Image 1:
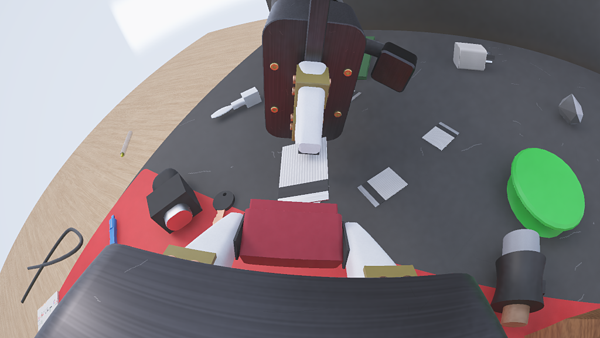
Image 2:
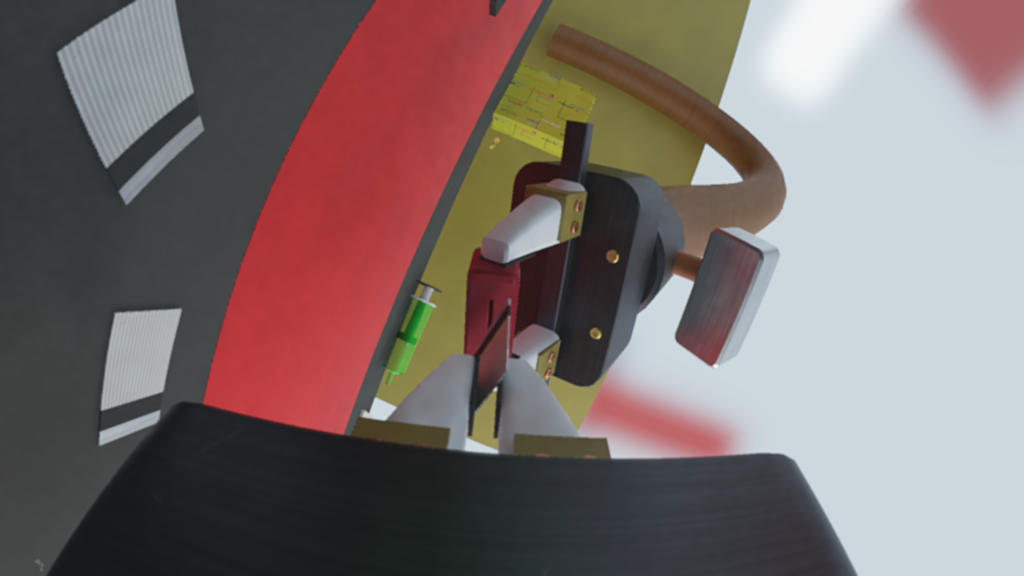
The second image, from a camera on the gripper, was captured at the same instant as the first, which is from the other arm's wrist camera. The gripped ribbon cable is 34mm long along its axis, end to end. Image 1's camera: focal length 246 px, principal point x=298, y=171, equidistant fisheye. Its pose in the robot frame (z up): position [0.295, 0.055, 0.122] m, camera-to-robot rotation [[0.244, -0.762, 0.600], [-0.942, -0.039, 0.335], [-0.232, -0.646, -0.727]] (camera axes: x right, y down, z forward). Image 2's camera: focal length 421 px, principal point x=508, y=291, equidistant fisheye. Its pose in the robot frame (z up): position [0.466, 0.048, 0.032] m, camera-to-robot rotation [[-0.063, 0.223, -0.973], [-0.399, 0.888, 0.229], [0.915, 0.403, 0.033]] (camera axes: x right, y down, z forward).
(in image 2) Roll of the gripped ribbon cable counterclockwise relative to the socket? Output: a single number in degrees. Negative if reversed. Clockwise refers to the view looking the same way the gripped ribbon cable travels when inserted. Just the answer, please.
-26
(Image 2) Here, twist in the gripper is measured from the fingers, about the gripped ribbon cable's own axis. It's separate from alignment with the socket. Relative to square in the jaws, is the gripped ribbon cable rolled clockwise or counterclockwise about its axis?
clockwise
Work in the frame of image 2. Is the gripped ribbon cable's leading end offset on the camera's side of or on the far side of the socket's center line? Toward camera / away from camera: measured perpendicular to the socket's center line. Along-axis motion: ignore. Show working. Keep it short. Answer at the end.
Image 2: leading end at x=489, y=329, socket at x=488, y=335
Image 1: leading end at x=302, y=203, socket at x=293, y=208
Let g be the gap along the axis, d the offset away from image 2's camera, and s the offset to the right in image 2
s ≈ 0.0 mm
In image 2 it looks -1.8 mm out along the axis: 0.53 g + 0.85 d = -1.8
In image 1 it looks 2.1 mm out along the axis: 0.91 g + 0.42 s = 2.1
Solving: g = 2.3 mm, d = -3.6 mm
=> camera's side
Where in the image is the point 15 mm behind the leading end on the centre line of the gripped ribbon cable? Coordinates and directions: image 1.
x=303, y=174
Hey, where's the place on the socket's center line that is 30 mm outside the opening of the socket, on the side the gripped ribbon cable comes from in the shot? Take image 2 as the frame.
x=481, y=398
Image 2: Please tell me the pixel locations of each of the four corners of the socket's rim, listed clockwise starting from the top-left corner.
x=489, y=300, x=493, y=300, x=488, y=367, x=484, y=366
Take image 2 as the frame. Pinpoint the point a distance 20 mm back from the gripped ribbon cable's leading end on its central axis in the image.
x=484, y=368
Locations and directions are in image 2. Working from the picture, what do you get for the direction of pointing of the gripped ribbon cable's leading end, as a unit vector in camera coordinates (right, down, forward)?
[0.02, -0.43, 0.90]
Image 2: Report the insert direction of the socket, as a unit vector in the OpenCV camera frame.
[0.02, -0.43, 0.90]
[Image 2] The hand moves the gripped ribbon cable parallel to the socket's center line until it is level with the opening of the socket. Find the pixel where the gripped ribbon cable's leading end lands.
x=489, y=325
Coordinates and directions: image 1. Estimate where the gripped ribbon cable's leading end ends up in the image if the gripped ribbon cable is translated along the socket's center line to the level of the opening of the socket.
x=302, y=208
